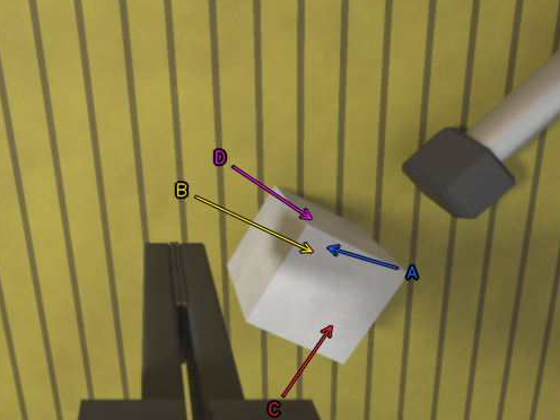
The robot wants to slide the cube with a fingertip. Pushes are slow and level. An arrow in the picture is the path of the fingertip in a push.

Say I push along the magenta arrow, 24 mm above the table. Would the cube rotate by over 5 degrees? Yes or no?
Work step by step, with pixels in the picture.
The push goes from (233, 166) to (310, 218).
In the picture, it goes mostly right.
The center of mass is at (307, 268). Projected to the push's height, it's at (304, 264).
The push's line passes above the center of mass.
Pushing right, above the center of mass, turns it clockwise.
Answer: Yes
